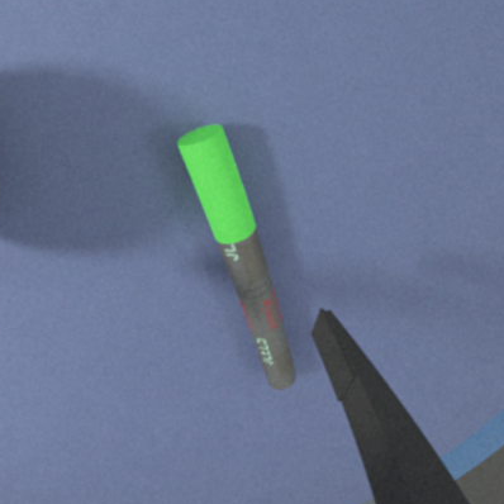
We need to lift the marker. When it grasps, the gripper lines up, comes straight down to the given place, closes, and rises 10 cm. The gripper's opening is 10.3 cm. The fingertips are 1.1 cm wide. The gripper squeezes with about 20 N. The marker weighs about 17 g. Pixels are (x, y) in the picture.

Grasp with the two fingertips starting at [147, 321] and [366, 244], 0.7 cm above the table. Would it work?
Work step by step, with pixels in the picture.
Way in: clear.
The fingers overlap it by 0.9 cm from their tips.
Width at the pads: 1.5 cm
Once gripped, the pads press on it head-on.
Weight: about 17 g
Center of mass: [254, 286], 0.1 cm horizontally from the middle of where it's gripped
The pads can hold that.
Answer: Yes
